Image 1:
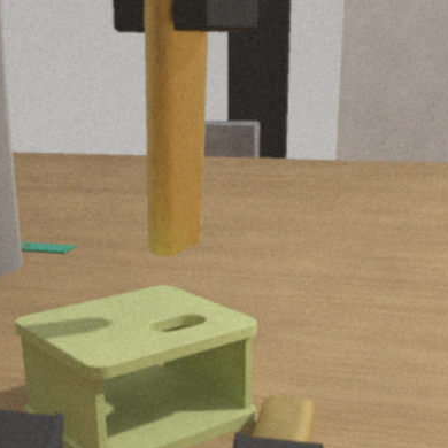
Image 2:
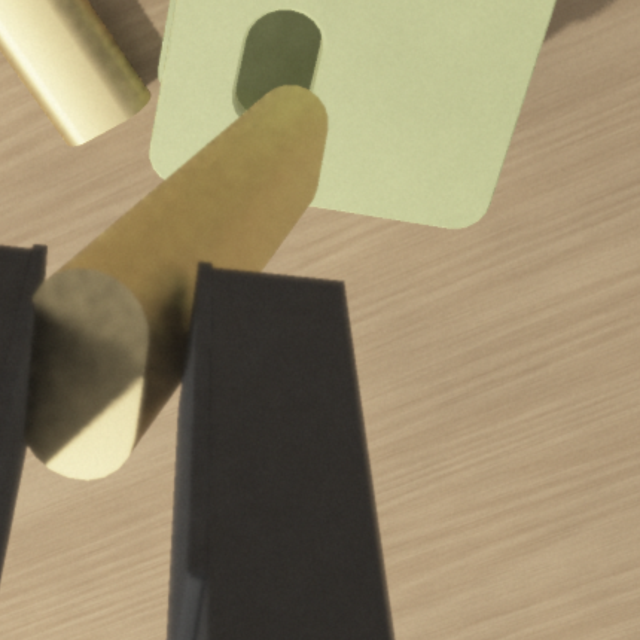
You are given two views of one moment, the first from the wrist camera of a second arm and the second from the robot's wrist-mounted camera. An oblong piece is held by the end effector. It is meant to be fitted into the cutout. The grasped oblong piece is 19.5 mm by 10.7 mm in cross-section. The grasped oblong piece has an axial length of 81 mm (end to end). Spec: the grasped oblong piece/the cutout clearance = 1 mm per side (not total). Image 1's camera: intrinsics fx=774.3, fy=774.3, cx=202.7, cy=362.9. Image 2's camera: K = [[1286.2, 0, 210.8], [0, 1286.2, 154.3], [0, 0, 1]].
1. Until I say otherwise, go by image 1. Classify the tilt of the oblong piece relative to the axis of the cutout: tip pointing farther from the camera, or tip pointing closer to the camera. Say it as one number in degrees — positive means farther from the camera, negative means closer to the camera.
20
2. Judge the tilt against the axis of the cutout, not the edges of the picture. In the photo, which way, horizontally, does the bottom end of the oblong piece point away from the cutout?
Left
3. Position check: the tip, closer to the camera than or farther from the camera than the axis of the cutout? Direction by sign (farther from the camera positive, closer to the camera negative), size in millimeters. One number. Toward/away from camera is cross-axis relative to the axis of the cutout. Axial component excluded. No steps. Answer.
0
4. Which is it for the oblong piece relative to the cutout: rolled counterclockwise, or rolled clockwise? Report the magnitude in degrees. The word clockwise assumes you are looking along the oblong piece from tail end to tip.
Counterclockwise, 3°
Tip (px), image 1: [174, 242]
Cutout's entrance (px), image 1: [176, 322]
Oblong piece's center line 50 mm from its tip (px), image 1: [176, 98]
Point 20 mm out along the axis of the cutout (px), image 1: [175, 266]
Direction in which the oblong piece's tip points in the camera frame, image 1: [-0.03, 0.74, 0.68]
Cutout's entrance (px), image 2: [278, 71]
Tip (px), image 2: [286, 151]
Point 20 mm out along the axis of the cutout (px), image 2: [284, 126]
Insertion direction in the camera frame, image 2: [0.01, -0.46, 0.89]
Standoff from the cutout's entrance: 28 mm
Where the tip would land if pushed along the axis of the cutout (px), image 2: [278, 71]
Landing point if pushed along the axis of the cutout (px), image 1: [176, 322]
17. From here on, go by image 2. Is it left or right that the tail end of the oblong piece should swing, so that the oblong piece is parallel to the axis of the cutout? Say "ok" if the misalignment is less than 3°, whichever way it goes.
Right
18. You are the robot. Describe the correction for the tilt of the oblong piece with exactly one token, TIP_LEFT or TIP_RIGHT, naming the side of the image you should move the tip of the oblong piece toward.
TIP_LEFT
